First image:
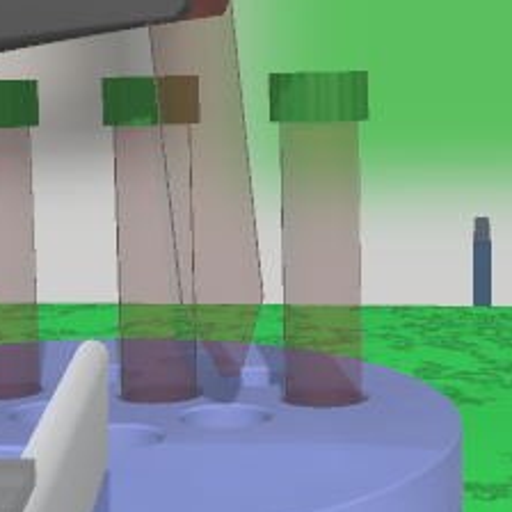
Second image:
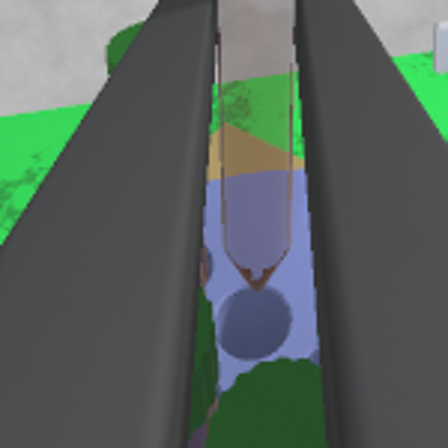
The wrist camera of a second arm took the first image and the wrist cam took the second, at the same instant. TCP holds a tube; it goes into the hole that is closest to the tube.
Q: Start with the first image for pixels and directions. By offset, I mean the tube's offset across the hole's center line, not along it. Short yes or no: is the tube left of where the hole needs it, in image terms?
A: No
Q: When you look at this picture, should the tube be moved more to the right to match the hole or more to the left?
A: left
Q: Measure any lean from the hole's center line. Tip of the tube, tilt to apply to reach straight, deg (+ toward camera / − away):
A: 2°
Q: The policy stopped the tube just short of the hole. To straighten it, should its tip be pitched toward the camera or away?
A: Its tip should be pitched toward the camera.
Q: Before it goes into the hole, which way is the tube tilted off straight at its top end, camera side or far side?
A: Camera side
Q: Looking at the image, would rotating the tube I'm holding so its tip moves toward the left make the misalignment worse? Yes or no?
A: No
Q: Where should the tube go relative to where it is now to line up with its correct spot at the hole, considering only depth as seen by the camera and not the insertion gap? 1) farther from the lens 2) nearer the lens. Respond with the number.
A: 1
